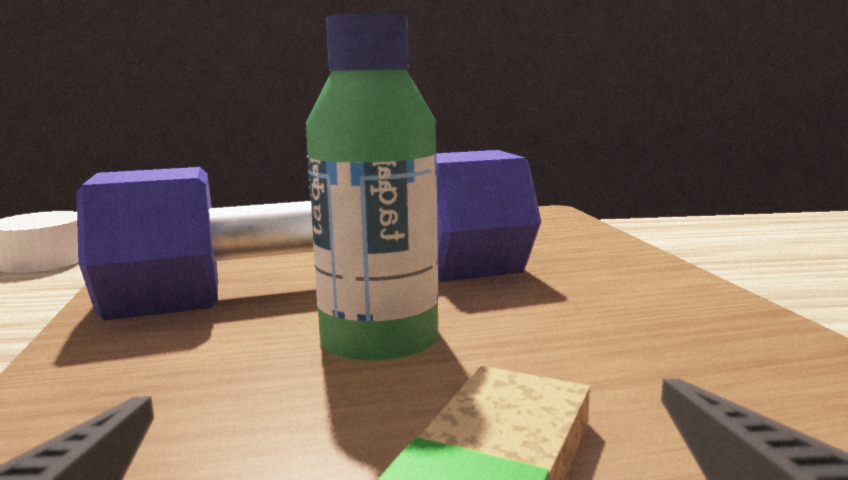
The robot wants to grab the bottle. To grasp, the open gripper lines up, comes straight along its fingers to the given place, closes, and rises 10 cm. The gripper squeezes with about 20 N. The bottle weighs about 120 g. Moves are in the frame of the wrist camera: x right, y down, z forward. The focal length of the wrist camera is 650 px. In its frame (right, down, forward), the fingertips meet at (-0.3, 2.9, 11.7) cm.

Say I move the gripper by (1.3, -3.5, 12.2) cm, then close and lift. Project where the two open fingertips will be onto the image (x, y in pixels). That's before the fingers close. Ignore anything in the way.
(327, 225) and (577, 218)

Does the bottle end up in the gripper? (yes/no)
no

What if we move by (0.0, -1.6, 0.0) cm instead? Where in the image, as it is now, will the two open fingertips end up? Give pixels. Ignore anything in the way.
(152, 314) and (661, 299)
